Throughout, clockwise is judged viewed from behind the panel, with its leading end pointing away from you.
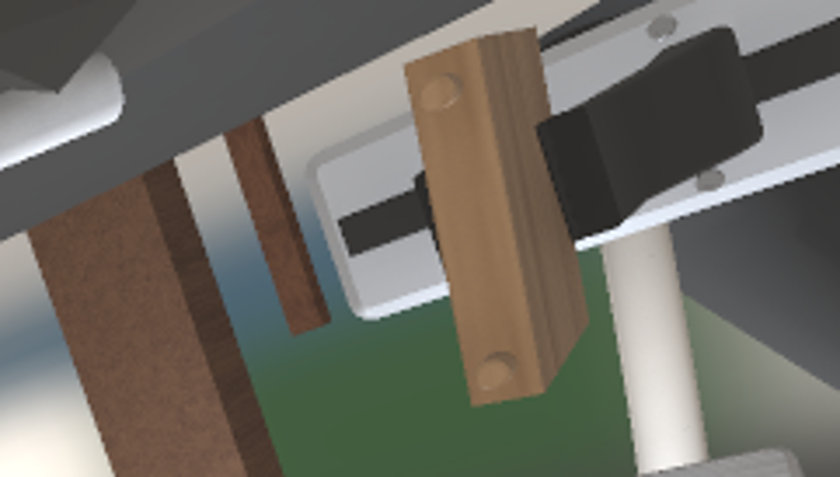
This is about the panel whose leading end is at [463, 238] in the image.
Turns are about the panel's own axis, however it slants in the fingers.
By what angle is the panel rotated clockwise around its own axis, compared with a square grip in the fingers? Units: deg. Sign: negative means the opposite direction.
-6

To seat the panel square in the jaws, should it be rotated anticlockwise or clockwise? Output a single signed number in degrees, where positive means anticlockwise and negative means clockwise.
-6

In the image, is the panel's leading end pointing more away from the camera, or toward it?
Toward
